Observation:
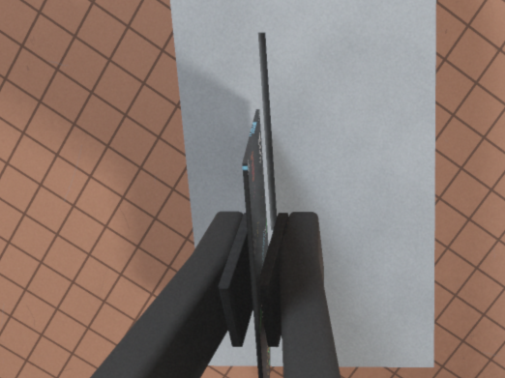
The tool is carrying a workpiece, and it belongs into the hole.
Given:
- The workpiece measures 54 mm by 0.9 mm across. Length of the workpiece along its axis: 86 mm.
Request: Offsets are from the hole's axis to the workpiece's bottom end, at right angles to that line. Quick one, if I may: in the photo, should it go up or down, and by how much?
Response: Up, 19.3 mm
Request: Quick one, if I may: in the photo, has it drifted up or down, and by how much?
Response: Down, 19.3 mm
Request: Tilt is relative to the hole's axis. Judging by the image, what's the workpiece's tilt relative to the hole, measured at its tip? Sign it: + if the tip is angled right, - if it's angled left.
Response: -11°
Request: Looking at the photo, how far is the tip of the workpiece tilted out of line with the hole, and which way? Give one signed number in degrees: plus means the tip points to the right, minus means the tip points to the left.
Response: -11°
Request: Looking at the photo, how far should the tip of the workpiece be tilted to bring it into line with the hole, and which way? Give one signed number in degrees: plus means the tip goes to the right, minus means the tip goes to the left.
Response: 11°
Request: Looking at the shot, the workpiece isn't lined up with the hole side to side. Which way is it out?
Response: Left
